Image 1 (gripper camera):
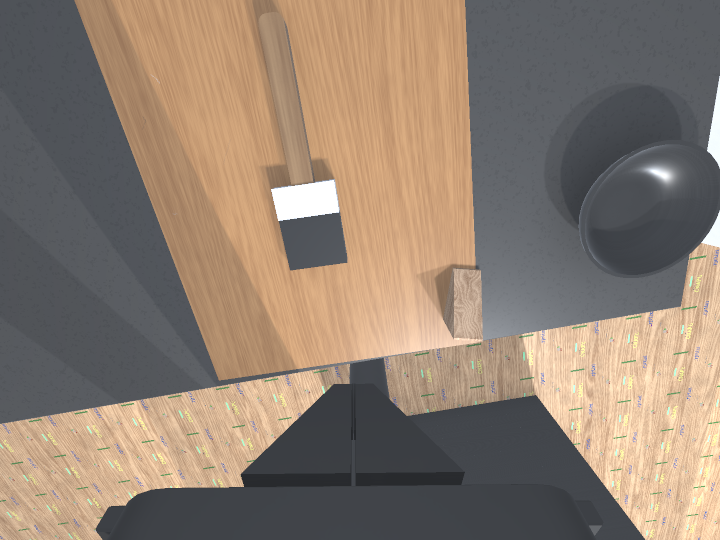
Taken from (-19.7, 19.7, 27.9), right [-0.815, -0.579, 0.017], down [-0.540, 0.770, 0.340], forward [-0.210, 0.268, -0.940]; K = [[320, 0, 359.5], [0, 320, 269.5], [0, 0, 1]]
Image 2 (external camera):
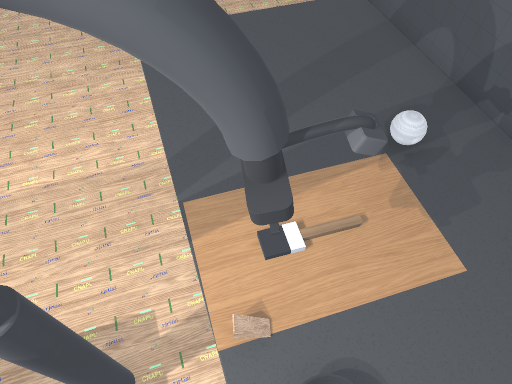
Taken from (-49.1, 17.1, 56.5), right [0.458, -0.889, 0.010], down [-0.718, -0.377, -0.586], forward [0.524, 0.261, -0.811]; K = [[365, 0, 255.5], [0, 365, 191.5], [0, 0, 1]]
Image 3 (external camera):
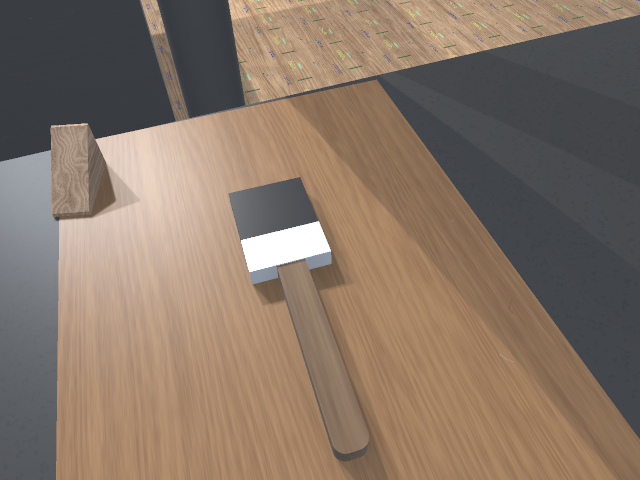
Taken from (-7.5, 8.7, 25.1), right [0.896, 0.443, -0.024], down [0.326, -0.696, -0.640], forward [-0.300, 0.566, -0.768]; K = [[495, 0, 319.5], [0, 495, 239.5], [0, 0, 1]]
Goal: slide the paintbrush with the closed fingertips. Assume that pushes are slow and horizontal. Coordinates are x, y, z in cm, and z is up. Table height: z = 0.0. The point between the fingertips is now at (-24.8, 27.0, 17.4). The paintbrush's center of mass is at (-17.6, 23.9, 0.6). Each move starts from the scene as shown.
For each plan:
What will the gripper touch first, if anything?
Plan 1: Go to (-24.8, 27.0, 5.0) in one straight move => Nothing
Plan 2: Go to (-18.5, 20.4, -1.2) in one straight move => The table
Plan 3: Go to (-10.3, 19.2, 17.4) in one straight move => Nothing
